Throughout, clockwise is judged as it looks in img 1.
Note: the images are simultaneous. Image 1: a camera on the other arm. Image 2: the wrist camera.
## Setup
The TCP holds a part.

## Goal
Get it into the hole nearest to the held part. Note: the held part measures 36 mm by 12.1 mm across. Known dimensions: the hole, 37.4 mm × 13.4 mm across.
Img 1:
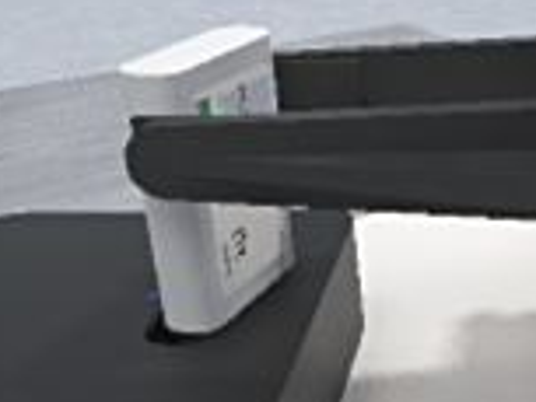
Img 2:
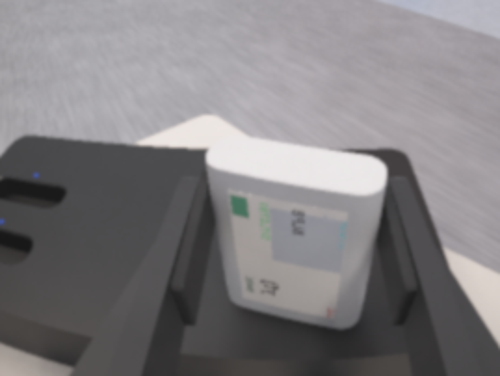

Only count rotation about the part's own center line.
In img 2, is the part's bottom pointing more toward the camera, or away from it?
away

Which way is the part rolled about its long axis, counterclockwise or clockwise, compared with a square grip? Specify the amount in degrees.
clockwise, 16°
